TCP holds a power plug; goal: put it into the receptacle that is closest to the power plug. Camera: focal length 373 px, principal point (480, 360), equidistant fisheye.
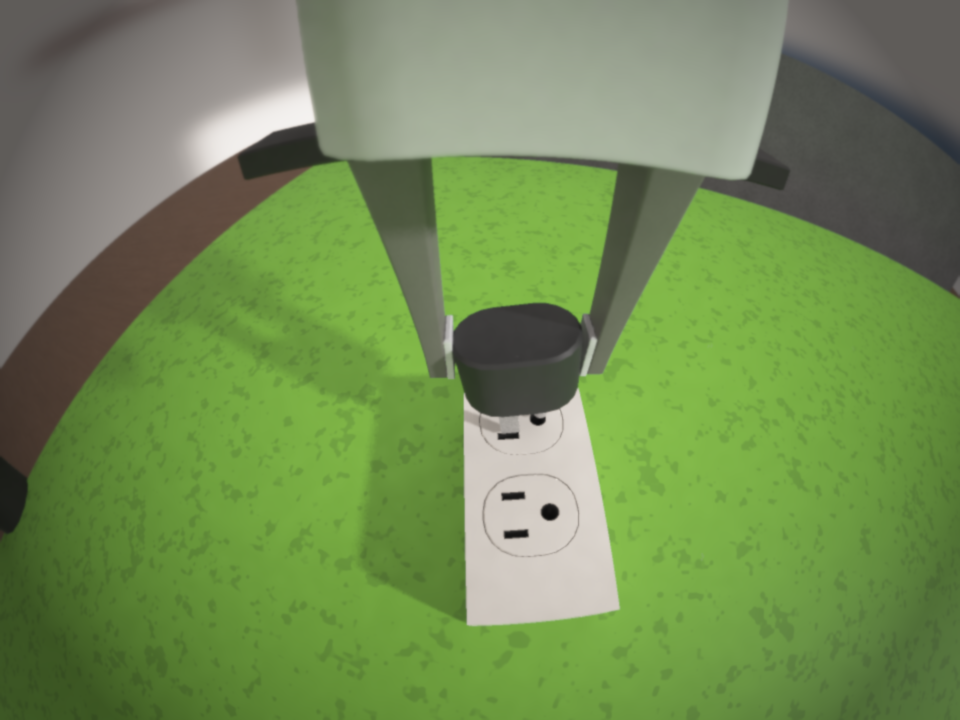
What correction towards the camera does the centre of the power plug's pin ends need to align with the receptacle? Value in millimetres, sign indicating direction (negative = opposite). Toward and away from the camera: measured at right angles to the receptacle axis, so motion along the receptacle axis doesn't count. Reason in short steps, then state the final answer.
Bottom at (523, 414), receptacle at (521, 419)
Gap along the axis ≈ 2.0 mm
Pushed straight in, it lands at (523, 417)
Its miss has a component of 2.1 px away from the camera
Scale that way ≈ 2.36 px/mm
Offset = 2.1 / 2.36 = 0.9 mm
Answer: 0.9

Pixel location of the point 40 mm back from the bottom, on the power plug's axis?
(516, 332)

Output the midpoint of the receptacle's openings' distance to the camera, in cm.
13.4 cm

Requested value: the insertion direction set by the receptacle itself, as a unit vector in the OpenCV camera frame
[0.04, 0.66, 0.75]

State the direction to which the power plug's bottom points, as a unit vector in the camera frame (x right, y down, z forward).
[0.14, 0.67, 0.73]

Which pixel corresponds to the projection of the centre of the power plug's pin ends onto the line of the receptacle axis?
(521, 416)
